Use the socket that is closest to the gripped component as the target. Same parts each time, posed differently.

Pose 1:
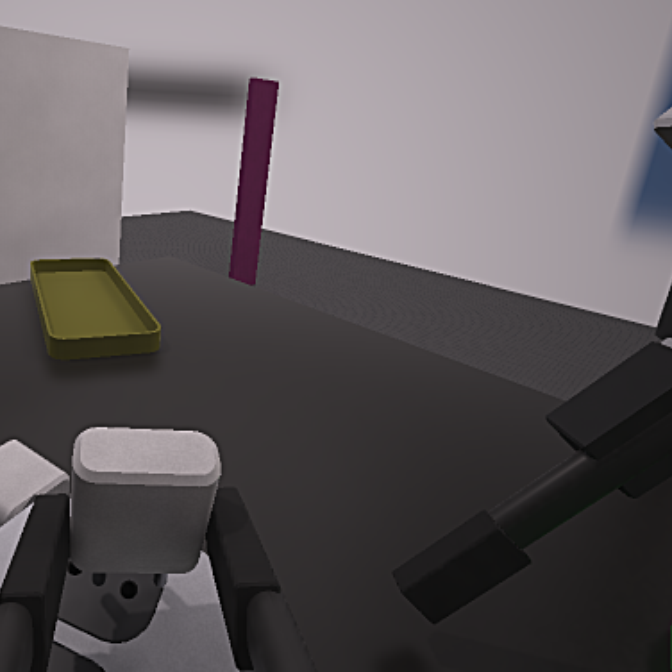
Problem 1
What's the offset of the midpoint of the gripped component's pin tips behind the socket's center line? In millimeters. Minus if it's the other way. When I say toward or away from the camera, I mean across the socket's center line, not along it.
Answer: -4.3
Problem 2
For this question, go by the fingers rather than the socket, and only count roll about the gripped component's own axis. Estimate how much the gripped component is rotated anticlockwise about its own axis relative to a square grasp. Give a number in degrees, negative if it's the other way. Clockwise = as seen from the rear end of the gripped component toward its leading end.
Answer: 0
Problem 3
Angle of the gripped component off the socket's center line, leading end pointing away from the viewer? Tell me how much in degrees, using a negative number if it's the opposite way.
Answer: 4
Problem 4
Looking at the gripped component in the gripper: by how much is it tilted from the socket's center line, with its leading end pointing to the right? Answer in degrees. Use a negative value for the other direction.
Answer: -6
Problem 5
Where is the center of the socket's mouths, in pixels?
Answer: (101, 577)
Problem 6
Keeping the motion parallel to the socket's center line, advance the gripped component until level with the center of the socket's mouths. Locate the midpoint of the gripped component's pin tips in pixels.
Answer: (129, 588)

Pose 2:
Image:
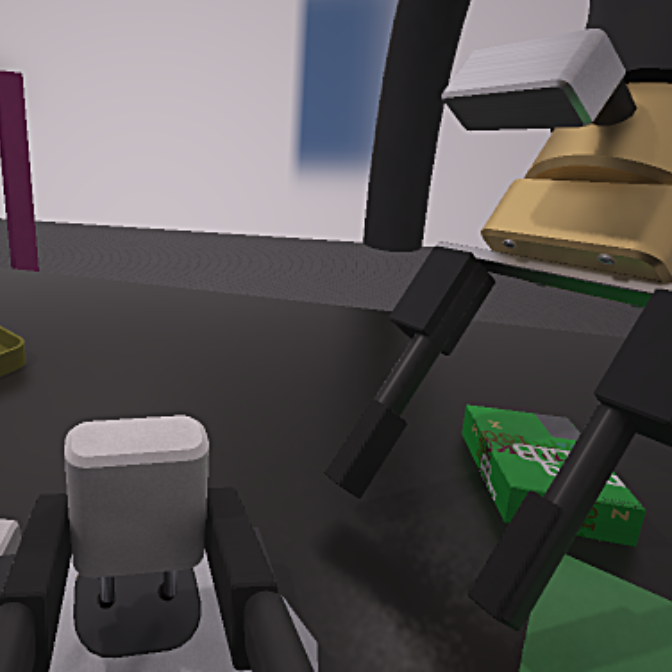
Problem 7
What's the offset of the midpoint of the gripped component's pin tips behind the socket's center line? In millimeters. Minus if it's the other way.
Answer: -2.8
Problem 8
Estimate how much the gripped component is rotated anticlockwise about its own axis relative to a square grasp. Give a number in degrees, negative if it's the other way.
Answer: 3
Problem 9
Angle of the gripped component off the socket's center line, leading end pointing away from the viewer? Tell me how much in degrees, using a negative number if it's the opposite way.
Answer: -7
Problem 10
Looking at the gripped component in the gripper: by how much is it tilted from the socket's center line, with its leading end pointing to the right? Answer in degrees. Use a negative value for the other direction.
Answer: 0
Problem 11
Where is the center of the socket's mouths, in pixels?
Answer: (136, 595)
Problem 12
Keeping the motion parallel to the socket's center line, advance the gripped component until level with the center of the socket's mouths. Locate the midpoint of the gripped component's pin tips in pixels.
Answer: (139, 605)

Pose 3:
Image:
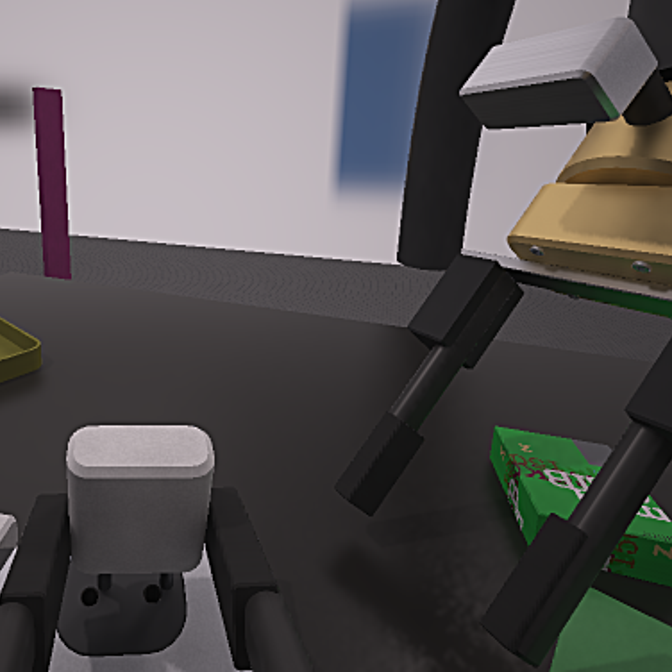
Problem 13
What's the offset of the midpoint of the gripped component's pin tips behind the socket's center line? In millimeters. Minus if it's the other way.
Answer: 2.5
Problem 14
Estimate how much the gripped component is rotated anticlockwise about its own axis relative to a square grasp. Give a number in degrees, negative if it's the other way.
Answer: 0
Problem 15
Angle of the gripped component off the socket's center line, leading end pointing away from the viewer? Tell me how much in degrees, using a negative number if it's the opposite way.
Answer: 2
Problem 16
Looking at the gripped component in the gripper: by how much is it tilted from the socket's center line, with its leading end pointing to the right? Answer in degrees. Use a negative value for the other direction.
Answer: -2
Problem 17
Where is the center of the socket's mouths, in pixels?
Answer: (121, 595)
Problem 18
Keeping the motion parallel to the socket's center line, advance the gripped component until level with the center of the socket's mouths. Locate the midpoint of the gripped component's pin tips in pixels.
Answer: (135, 585)

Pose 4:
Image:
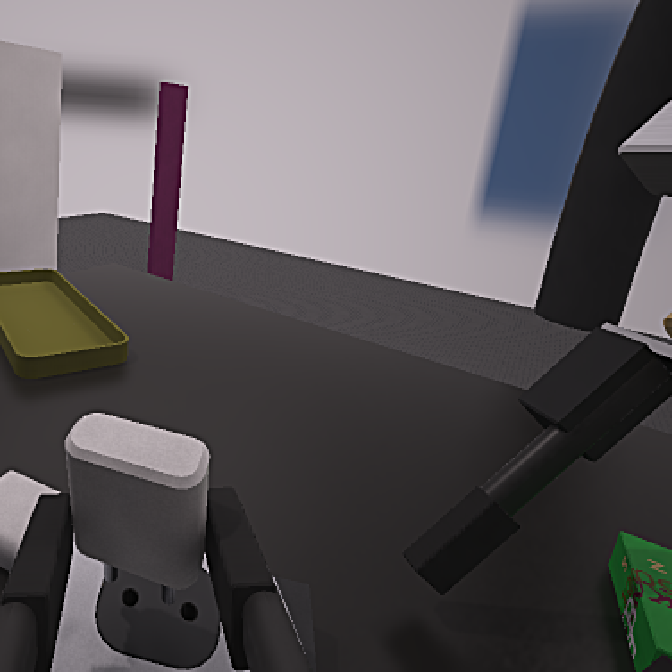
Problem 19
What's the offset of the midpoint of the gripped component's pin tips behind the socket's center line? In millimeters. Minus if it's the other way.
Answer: -1.2
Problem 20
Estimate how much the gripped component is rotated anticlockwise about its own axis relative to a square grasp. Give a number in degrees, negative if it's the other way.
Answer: -23
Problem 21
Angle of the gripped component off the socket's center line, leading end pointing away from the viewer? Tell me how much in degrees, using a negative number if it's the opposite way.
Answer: 0
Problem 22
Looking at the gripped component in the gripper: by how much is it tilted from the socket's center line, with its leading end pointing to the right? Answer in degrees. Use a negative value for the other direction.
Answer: 2
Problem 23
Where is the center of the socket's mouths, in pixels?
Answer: (159, 604)
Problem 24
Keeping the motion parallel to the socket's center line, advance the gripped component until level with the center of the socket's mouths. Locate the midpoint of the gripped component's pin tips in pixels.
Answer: (138, 607)
